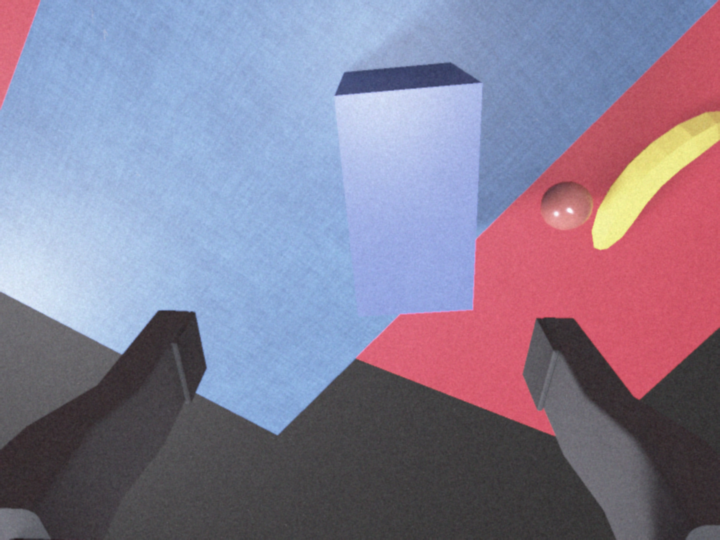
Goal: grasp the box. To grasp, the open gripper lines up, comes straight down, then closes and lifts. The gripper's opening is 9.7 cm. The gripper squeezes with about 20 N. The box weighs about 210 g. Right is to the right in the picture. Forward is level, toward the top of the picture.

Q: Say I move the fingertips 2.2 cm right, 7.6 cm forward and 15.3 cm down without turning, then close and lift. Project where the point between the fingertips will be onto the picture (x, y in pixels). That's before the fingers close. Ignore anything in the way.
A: [412, 33]

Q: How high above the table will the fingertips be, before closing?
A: 6.1 cm

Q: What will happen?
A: The fingers miss it, and close on air.
